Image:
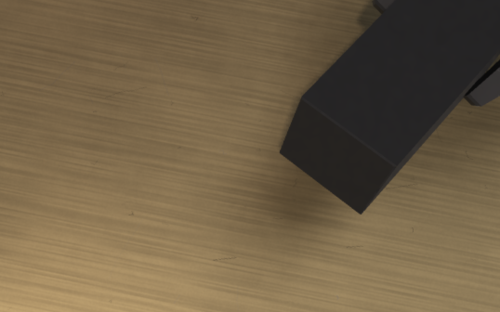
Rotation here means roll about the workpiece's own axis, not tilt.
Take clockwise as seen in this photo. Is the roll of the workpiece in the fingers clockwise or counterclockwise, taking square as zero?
Counterclockwise
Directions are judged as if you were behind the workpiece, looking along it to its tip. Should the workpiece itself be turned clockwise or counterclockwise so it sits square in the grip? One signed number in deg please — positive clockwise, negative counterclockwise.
-16.0
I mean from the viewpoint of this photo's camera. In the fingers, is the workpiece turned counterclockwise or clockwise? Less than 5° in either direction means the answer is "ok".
Counterclockwise
